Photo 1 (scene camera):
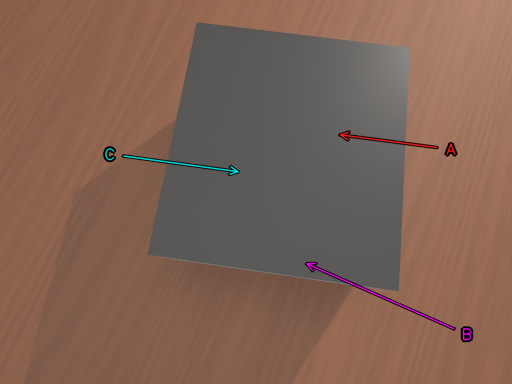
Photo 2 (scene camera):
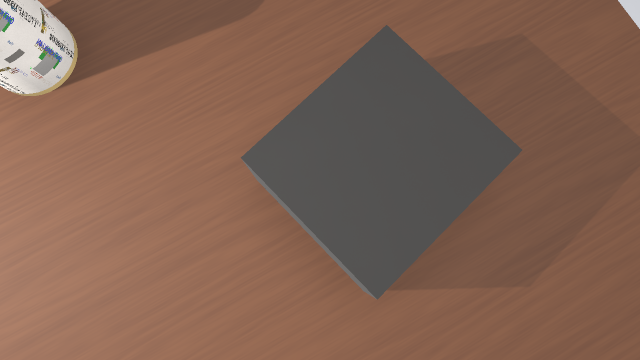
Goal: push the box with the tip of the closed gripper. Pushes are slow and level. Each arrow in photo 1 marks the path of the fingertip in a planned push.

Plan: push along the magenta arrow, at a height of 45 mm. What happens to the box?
It slides, and turns clockwise by about 15° (seen from above).
